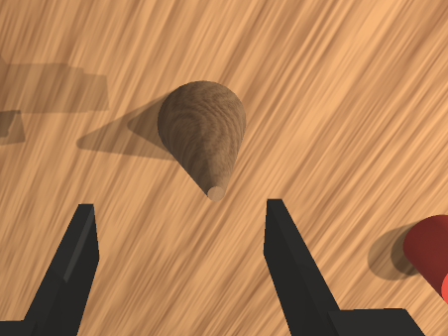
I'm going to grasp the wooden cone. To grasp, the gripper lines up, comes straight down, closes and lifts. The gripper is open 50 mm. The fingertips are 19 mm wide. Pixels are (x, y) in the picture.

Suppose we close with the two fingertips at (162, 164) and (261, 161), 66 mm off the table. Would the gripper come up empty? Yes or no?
No
